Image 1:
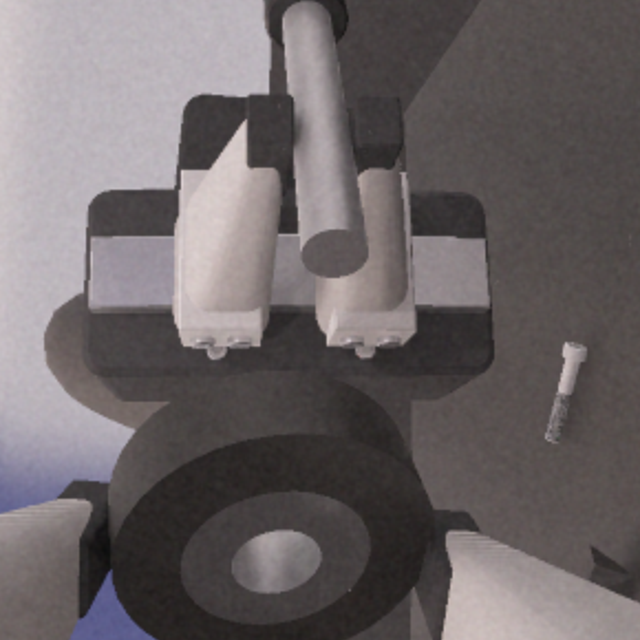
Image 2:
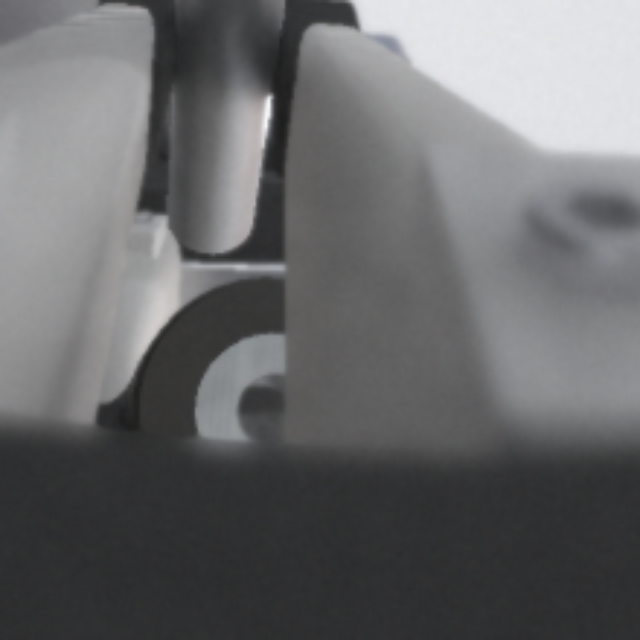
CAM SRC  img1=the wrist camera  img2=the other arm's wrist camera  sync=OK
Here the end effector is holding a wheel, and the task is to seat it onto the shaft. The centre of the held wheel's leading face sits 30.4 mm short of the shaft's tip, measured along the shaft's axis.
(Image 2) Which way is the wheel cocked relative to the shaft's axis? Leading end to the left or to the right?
right

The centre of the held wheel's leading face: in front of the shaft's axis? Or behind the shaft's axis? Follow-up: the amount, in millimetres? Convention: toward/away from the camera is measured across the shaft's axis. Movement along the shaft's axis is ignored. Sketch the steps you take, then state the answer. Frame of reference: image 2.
Leading end at (276,411), shaft at (210,217)
Gap along the axis ≈ 30.4 mm
Pushed straight on, it lands at (306,292)
Its miss has a component of 59.5 px toward the viewer
Scale that way ≈ 8.45 px/mm
Offset = 59.5 / 8.45 = 7.0 mm
So: 7.0 mm in front

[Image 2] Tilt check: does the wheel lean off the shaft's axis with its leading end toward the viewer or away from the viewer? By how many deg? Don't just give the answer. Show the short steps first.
Leading end at (276,411)
10 mm back along its center line: (260,419)
If it were straight, that would be at (268,441)
The difference has a component of 19.0 px away from the viewer
At about 7.03 px/mm, that's 19.0 / 7.03 = 2.7 mm
Its back end leans asin(2.7 / 10) = 16° that way, so its leading end points toward the viewer
So: 16° toward
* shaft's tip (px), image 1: (335,254)
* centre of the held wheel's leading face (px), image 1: (260,491)
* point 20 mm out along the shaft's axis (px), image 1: (348,375)
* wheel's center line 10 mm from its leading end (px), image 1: (274,555)
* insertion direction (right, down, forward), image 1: [-0.02, -0.80, 0.60]
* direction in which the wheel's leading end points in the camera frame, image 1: [-0.16, -0.59, 0.80]
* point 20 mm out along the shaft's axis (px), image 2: (201,308)
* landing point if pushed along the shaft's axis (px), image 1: (255,296)

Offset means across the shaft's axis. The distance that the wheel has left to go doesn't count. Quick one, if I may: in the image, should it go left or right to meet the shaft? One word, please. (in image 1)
right

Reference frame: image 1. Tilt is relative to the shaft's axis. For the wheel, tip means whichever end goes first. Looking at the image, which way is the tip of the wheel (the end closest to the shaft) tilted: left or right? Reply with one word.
left

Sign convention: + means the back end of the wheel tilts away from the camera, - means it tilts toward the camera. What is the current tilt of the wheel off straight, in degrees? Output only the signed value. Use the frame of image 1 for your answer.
-16

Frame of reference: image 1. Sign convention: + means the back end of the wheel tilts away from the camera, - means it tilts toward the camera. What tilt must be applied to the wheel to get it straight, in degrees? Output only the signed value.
+16
